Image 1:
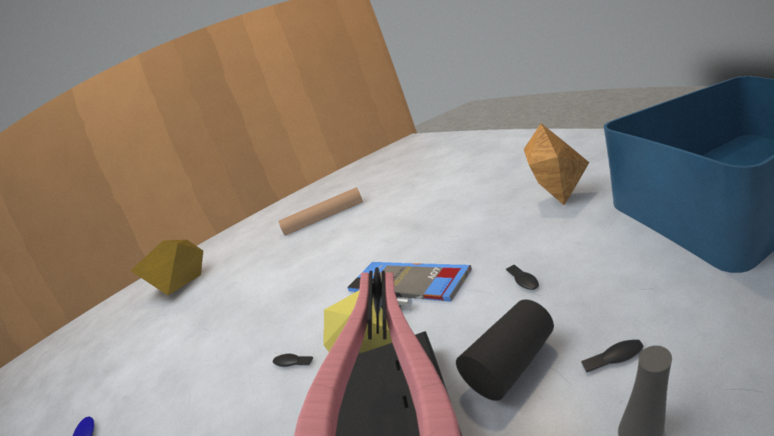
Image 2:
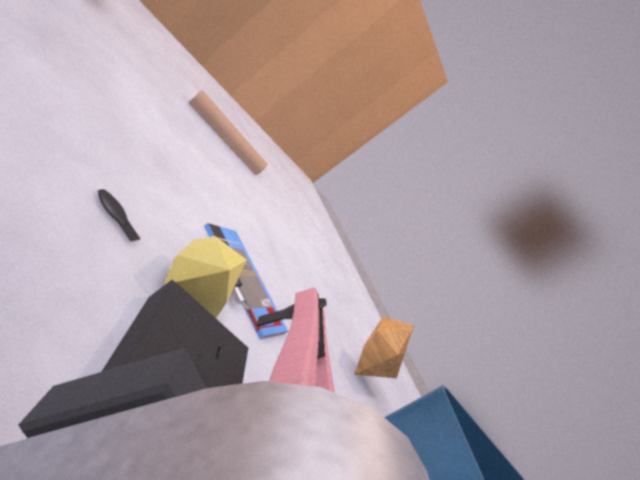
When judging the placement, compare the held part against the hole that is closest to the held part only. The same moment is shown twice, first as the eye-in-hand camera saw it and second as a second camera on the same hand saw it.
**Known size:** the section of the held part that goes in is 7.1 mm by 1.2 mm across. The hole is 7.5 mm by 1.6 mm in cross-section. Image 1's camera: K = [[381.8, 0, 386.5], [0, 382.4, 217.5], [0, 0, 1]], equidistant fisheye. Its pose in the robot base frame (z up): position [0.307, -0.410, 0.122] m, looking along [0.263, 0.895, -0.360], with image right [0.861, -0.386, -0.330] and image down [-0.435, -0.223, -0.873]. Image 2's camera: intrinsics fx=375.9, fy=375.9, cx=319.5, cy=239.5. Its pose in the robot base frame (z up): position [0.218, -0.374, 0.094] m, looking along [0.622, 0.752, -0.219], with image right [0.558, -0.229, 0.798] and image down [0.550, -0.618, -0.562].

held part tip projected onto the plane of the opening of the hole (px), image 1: [394, 365]

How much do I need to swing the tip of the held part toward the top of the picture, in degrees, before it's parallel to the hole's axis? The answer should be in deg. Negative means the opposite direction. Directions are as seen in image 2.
-17

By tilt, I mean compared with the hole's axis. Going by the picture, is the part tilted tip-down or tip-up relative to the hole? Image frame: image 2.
tip-up
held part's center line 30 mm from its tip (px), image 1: [377, 273]

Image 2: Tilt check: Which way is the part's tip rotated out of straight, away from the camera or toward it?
The tip is rotated 9° toward the camera.

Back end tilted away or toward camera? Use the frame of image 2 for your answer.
away
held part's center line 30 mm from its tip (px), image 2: [322, 302]
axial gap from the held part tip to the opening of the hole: 25 mm
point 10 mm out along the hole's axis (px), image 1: [391, 351]
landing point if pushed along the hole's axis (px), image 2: [216, 349]
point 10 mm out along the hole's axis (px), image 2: [234, 341]

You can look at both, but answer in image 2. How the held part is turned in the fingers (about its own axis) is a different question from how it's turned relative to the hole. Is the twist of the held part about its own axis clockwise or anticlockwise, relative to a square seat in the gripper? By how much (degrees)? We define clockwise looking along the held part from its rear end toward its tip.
0°
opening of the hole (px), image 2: [218, 352]
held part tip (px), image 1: [377, 329]

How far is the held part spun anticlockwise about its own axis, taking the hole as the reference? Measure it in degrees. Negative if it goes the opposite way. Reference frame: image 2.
-5

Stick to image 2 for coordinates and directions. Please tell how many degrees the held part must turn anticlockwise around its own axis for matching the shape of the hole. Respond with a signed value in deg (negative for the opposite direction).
+5
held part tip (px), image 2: [258, 321]
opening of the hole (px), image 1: [397, 365]

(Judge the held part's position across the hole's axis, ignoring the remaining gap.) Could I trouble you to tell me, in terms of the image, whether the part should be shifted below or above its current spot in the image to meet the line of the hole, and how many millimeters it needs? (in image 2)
Below, 2 mm

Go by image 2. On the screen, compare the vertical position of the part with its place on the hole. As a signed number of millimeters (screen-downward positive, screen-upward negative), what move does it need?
+2 mm

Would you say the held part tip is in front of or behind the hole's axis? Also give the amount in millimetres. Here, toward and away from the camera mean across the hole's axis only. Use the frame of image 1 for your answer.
behind, 1 mm

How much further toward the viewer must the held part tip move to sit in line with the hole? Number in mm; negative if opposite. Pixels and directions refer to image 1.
+1

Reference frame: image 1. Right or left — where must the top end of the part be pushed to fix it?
It must be pushed to the left.

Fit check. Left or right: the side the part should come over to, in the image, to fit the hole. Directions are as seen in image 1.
Right

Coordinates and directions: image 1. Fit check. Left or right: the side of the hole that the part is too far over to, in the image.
Left
